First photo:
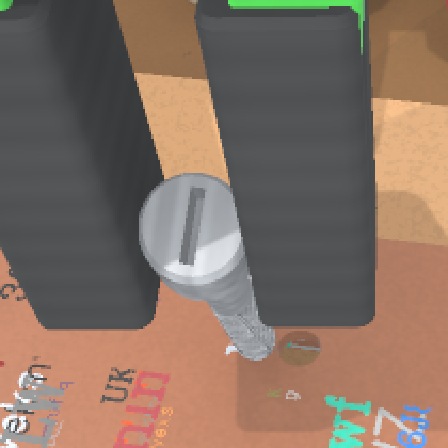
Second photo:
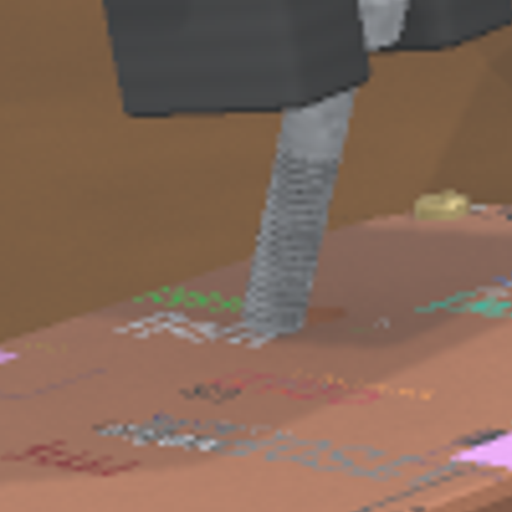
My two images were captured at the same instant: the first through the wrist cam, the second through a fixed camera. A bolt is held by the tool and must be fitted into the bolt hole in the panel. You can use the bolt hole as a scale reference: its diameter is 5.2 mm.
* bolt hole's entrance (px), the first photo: [299, 348]
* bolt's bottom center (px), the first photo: [255, 340]
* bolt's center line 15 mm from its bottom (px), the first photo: [229, 292]
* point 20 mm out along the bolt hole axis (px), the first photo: [273, 214]
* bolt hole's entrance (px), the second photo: [315, 315]
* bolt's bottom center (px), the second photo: [272, 320]
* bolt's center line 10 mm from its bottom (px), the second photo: [297, 205]
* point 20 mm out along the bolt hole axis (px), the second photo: [287, 64]
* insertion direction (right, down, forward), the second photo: [0.07, 0.94, 0.33]
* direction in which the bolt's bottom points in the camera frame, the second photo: [-0.26, 0.85, 0.47]
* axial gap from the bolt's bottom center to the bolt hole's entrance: 1 mm
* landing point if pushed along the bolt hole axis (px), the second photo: [273, 332]
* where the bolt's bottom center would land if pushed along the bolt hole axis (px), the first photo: [257, 345]
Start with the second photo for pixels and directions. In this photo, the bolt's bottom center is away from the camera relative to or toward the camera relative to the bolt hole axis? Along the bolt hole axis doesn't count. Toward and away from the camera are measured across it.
toward
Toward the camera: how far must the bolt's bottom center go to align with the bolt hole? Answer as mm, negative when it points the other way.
-4
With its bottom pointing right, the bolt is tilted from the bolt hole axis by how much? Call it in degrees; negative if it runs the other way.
-17
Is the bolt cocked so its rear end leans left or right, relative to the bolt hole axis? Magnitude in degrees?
right, 17°
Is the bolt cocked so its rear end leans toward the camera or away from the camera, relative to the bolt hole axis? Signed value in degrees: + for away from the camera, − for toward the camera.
-13
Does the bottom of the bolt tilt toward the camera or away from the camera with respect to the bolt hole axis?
away
